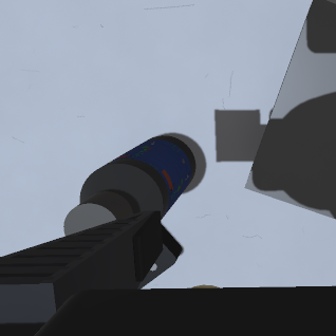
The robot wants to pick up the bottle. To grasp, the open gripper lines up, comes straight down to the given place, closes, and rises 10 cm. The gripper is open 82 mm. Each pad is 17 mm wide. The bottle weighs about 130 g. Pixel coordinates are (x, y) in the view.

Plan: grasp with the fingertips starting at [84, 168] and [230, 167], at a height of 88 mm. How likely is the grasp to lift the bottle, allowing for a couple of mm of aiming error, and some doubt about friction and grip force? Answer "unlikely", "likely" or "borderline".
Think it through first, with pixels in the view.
Way in: clear.
The fingers overlap it by 2 mm from their tips.
They only catch its edge, so the first finger pushes it aside.
Answer: unlikely
